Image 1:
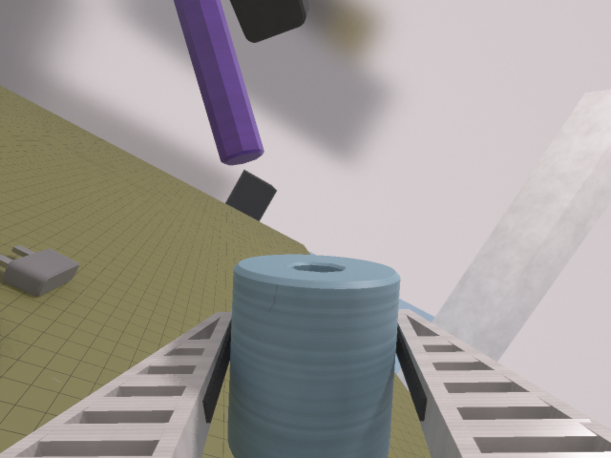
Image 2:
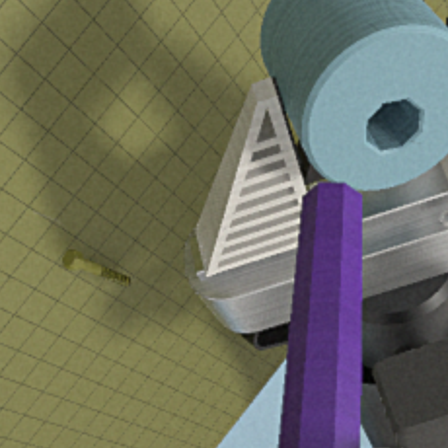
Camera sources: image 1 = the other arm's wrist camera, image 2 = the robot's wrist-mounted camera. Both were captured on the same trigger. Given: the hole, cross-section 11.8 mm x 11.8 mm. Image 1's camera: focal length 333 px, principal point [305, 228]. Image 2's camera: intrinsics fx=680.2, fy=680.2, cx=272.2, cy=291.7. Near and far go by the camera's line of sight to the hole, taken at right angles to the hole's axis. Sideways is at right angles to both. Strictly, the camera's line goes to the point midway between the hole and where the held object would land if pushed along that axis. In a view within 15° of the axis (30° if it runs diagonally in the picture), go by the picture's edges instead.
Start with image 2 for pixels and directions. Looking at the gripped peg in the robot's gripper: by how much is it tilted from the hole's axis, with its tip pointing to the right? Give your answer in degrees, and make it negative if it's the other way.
18
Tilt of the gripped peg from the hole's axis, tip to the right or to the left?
Right
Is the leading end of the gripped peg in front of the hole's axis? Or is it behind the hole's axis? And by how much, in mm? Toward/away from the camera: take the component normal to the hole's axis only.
In front, 13.3 mm
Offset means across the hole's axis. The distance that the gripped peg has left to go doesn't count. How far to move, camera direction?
13.3 mm away from the camera.
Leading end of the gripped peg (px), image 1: [243, 159]
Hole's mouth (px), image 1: [316, 266]
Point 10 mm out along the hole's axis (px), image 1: [318, 223]
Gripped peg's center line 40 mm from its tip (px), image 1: [199, 7]
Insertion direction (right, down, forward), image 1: [-0.05, 1.00, 0.05]
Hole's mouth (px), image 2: [394, 127]
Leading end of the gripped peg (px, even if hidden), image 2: [332, 202]
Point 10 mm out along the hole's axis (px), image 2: [411, 154]
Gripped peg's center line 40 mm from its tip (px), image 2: [322, 395]
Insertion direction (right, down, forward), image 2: [-0.23, -0.70, 0.67]
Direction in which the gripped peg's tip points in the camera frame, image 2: [0.09, -0.76, 0.65]
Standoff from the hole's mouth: 25.1 mm
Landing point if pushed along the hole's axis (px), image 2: [296, 126]
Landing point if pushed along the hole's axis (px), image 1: [240, 257]
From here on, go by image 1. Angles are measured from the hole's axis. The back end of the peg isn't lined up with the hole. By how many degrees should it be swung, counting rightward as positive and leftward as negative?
+19°
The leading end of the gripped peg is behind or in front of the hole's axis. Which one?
Behind
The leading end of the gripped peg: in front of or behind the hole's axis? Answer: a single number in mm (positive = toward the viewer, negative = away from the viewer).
-10.8
